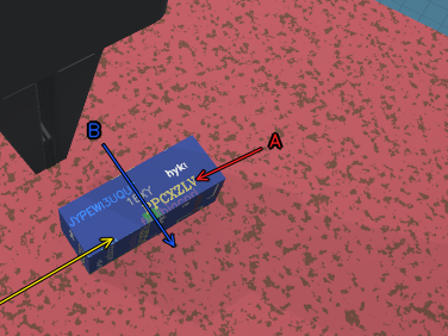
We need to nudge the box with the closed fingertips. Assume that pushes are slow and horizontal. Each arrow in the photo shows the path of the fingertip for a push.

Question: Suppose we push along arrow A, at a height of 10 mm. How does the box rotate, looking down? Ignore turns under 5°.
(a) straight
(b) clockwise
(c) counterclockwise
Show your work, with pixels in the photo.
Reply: The push goes from (261, 148) to (197, 179).
In the photo, it goes mostly left.
The center of mass is at (140, 205).
The push's line passes through the center of mass.
Pushing left, through the center of mass, slides it with almost no turn.
Answer: a
